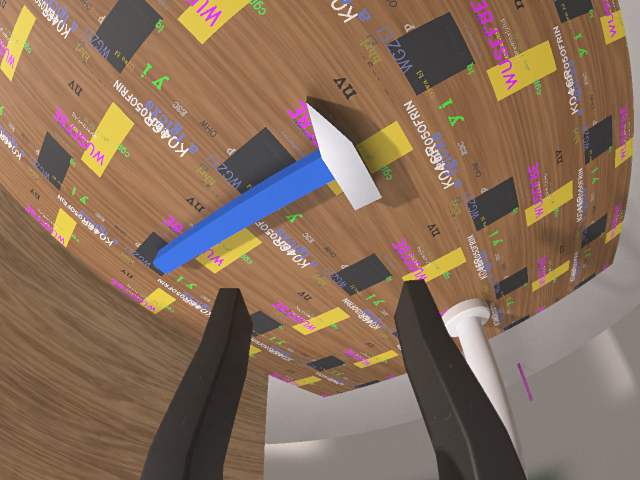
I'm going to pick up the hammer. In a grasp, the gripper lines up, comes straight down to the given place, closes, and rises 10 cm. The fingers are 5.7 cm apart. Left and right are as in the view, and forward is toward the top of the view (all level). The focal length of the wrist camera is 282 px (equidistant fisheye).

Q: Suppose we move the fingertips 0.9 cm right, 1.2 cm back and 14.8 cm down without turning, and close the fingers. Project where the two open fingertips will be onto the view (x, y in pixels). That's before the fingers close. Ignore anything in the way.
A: (291, 164) and (361, 161)

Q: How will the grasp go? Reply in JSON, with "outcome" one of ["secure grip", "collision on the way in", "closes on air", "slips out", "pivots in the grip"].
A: {"outcome": "closes on air"}

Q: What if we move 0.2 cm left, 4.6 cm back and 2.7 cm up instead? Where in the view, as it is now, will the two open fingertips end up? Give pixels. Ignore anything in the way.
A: (256, 409) and (381, 405)

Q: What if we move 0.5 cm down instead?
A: (248, 297) and (395, 291)

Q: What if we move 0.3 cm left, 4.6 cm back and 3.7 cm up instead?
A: (254, 429) and (382, 425)

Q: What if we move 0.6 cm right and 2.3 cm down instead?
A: (269, 265) and (401, 258)

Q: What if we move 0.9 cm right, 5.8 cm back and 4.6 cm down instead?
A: (288, 302) and (378, 298)

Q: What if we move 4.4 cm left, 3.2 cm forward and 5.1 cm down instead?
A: (167, 175) and (283, 162)

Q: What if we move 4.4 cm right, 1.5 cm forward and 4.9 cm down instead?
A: (352, 199) and (461, 197)

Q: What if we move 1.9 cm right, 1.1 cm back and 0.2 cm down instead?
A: (297, 319) and (432, 309)
